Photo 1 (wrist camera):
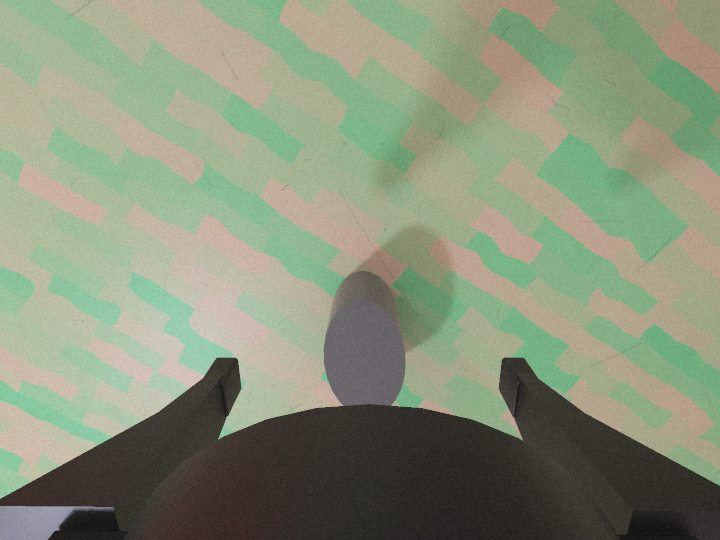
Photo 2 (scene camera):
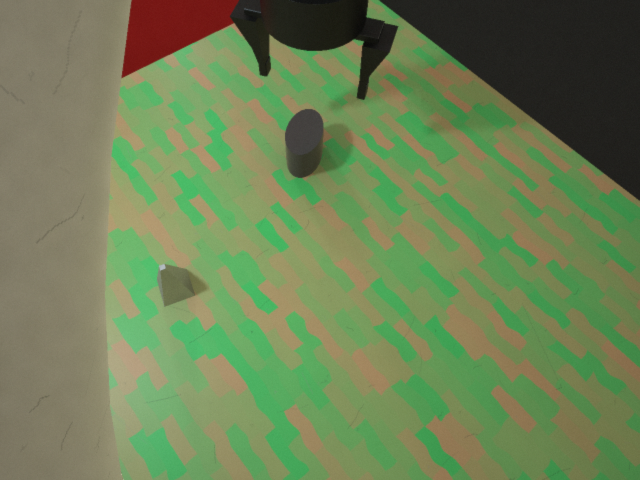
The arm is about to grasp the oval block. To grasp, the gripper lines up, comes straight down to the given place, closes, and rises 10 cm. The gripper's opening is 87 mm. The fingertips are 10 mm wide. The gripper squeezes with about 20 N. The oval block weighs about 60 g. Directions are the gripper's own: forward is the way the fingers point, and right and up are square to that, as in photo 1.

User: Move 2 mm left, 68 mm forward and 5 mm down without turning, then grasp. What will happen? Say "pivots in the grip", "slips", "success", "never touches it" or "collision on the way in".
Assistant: success

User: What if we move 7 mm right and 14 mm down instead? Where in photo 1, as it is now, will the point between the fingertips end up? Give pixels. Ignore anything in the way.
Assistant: (388, 408)

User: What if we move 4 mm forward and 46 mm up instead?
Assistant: (368, 236)

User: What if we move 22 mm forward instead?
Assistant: (369, 341)
